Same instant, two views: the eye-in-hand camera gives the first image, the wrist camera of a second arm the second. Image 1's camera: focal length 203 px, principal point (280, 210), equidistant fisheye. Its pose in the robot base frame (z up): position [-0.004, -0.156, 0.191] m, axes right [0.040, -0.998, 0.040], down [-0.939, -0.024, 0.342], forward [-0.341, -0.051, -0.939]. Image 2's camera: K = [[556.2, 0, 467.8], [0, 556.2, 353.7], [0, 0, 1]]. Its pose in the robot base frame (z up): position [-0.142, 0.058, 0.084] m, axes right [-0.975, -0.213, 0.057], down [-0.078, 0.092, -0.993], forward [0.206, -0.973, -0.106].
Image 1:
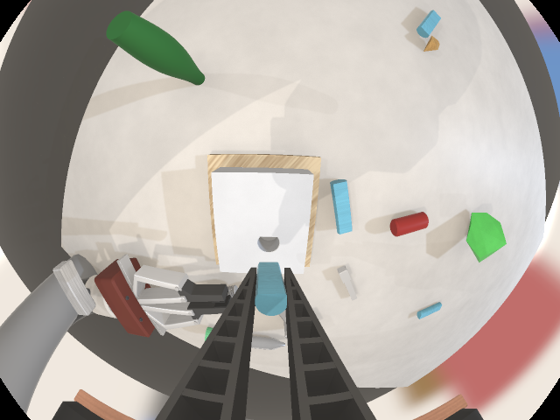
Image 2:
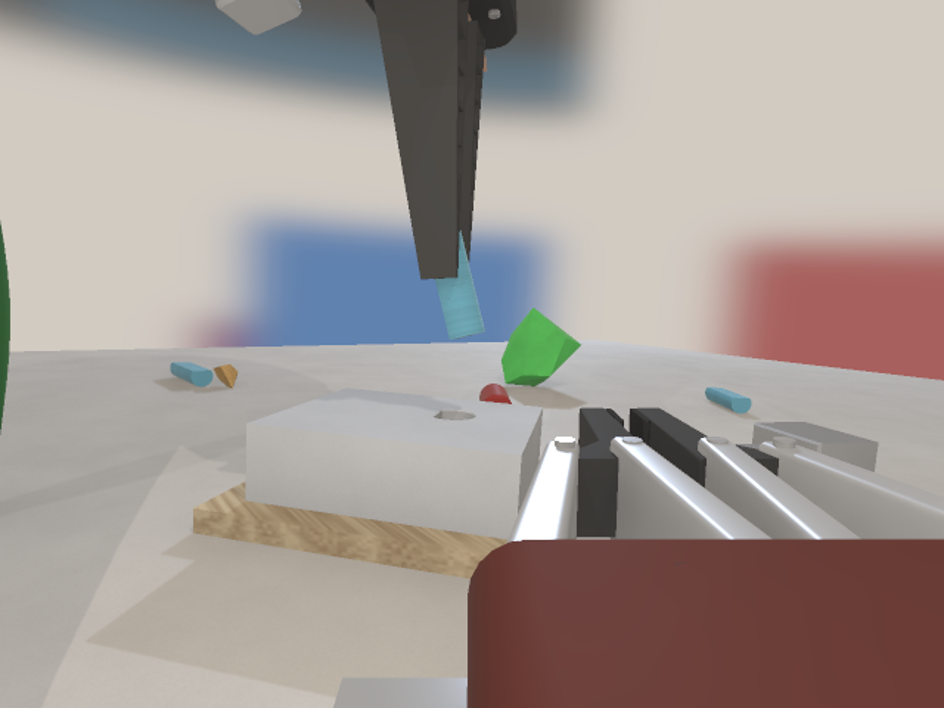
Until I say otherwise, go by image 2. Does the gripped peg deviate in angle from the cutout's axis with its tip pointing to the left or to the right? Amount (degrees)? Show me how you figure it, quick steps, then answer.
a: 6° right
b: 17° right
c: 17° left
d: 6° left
Tip at (464, 336)
20 mm back along its center line: (452, 287)
If it were straight, that would be at (467, 285)
The difference has a component of 14.7 px to the left
At about 2.54 px/mm, that's 14.7 / 2.54 = 5.8 mm
Its rear end leans asin(5.8 / 20) = 17° that way, so its tip points to the right
=> b

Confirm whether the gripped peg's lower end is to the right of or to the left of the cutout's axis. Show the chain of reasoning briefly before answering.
Tip at (464, 336), cutout at (451, 414)
Gap along the axis ≈ 31.7 mm
Pushed straight in, it lands at (460, 415)
Its miss has a component of 8.7 px to the right
Scale that way ≈ 2.49 px/mm
Offset = 8.7 / 2.49 = 3.5 mm
=> right

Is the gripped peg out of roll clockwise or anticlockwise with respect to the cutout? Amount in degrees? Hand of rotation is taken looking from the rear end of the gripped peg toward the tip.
1° anticlockwise
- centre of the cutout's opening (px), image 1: (268, 243)
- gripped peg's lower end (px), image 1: (268, 268)
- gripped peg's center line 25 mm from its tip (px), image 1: (269, 280)
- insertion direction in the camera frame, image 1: [-0.04, -0.34, 0.94]
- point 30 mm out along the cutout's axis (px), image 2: (455, 340)
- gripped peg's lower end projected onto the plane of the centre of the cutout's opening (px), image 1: (268, 246)

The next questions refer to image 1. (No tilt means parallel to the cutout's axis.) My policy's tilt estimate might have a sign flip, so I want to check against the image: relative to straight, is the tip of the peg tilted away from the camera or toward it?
The tip is tilted away from the camera.
